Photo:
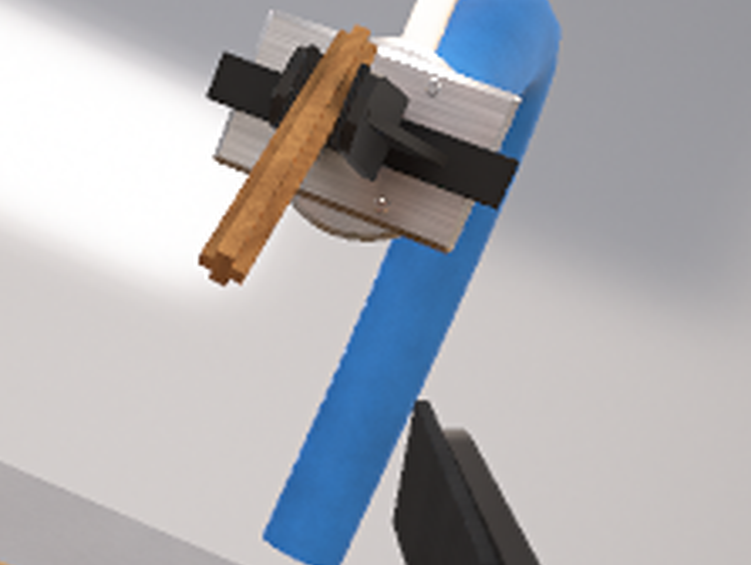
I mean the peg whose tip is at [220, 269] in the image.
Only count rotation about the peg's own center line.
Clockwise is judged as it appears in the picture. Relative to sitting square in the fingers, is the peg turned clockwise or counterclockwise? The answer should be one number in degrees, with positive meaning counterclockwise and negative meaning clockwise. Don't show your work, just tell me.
-5

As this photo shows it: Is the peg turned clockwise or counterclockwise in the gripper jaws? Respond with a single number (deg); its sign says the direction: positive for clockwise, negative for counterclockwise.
5

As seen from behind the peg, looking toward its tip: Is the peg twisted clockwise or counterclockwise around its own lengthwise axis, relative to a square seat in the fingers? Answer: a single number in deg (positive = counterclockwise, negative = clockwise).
5
